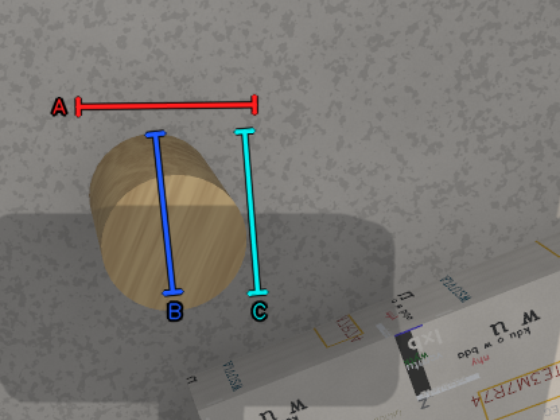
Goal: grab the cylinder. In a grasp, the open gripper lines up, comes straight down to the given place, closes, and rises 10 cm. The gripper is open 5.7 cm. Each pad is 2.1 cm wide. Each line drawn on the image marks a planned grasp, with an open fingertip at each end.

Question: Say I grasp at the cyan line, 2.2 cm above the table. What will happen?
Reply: A finger catches its edge, and pushes it aside.
